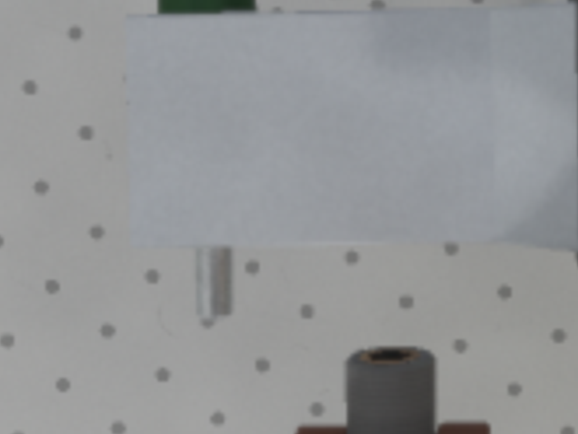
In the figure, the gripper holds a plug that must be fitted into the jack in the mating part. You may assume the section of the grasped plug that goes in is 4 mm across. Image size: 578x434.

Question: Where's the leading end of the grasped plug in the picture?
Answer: [214, 318]
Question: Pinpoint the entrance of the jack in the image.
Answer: [390, 356]
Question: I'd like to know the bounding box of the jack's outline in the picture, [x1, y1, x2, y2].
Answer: [368, 350, 412, 361]
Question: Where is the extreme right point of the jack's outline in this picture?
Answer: [412, 354]
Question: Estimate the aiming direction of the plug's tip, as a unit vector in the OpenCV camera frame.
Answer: [0.02, 1.00, 0.01]
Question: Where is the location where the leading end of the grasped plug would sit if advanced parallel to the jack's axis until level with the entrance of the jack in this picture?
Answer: [214, 322]
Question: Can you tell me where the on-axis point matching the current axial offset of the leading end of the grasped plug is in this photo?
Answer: [390, 351]
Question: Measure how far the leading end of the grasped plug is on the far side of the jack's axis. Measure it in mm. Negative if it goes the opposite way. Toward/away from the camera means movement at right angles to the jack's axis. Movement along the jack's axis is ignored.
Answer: 19.5
